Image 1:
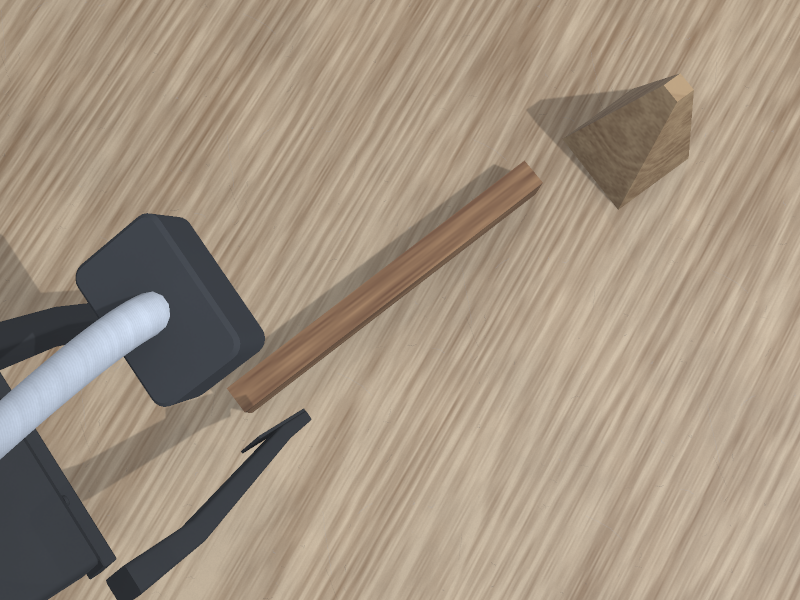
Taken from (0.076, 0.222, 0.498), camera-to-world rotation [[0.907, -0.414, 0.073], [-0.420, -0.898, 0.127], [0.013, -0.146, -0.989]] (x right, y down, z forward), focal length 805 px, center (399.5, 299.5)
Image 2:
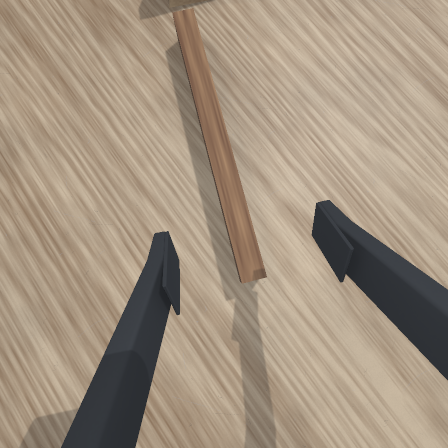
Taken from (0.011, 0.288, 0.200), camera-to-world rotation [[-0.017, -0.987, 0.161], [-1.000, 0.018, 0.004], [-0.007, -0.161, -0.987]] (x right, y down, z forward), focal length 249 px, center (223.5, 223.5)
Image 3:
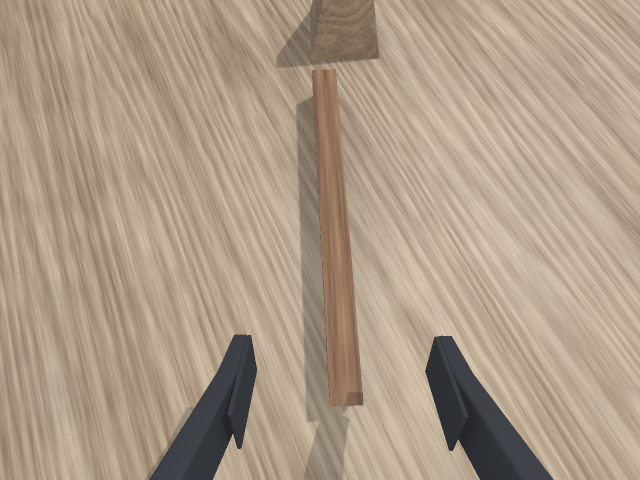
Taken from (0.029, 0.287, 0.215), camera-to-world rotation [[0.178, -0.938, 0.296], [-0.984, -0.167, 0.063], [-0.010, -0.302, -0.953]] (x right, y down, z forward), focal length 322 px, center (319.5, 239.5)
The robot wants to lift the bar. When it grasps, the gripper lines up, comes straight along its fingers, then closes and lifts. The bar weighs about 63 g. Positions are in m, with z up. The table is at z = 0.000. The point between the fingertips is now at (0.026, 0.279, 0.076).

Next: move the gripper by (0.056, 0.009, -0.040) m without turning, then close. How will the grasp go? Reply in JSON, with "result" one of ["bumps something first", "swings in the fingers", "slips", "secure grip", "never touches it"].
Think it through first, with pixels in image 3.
Open fingertips: (275, 246) and (398, 246)
Their height above the table: 0.036 m
Way in: clear.
Between the pads: nothing. They close 0.003 m to the side of it.
Answer: {"result": "never touches it"}
